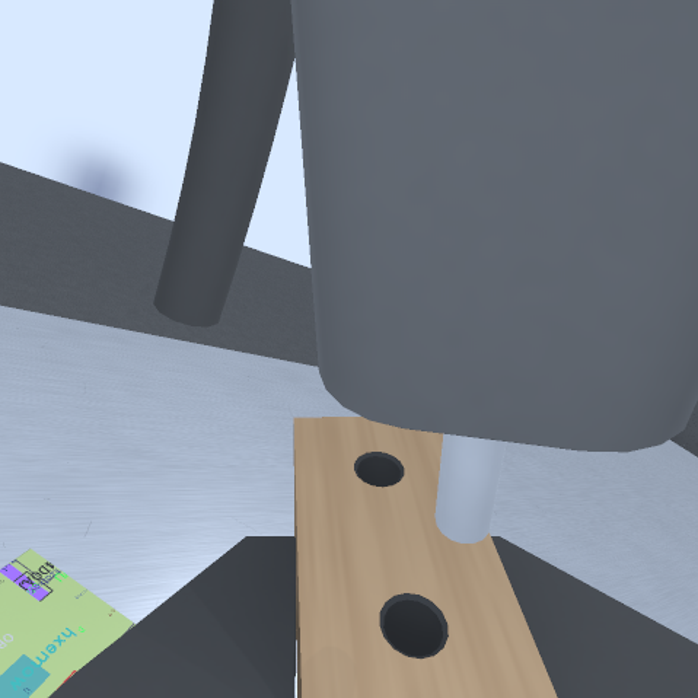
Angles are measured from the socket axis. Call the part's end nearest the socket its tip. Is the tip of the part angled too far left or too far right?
Too far right
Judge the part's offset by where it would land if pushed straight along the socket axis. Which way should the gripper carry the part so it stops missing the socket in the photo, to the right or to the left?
It should carry it to the left.
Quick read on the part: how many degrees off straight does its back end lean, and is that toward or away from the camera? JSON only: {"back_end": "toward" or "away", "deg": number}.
{"back_end": "toward", "deg": 5}
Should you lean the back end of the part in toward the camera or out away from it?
away
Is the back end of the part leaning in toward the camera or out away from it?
toward
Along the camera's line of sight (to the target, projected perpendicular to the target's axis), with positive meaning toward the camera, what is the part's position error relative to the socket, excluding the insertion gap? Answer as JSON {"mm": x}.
{"mm": -4.9}
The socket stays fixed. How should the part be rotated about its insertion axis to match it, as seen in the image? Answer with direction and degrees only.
counterclockwise 17 degrees
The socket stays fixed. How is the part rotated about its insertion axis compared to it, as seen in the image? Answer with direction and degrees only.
clockwise 17 degrees
